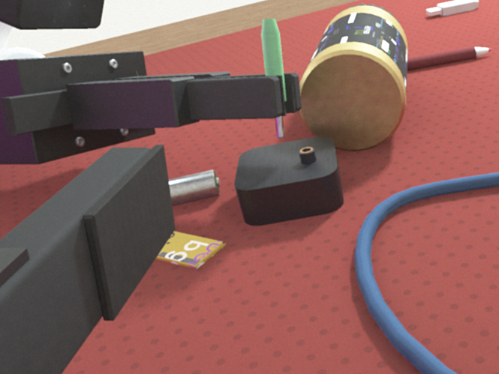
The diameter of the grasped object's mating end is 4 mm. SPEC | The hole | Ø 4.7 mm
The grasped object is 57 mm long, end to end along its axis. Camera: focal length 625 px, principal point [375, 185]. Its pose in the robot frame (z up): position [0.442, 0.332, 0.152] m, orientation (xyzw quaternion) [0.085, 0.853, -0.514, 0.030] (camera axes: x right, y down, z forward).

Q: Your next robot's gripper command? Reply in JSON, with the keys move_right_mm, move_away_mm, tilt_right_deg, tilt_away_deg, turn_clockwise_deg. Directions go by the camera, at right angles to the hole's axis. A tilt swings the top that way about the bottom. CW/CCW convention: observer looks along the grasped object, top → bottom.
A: {"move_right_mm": 10.9, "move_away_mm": -5.0, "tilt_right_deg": -7, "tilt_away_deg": -14, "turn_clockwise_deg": 0}
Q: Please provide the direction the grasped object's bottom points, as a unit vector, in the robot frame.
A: [0.10, 0.24, -0.96]
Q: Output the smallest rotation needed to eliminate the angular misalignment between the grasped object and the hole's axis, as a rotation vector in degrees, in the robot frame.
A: [-14, 6, 0]
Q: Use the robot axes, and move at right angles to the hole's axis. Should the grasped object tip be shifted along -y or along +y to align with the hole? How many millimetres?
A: 4.1 mm +y
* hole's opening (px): [306, 150]
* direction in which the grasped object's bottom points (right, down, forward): [0.07, 0.97, 0.23]
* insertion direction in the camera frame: [0.14, 0.87, 0.47]
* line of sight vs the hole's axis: 66.4°
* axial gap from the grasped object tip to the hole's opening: 7.2 mm
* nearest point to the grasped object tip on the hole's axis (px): [303, 136]
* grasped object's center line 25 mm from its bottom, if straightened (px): [270, 90]
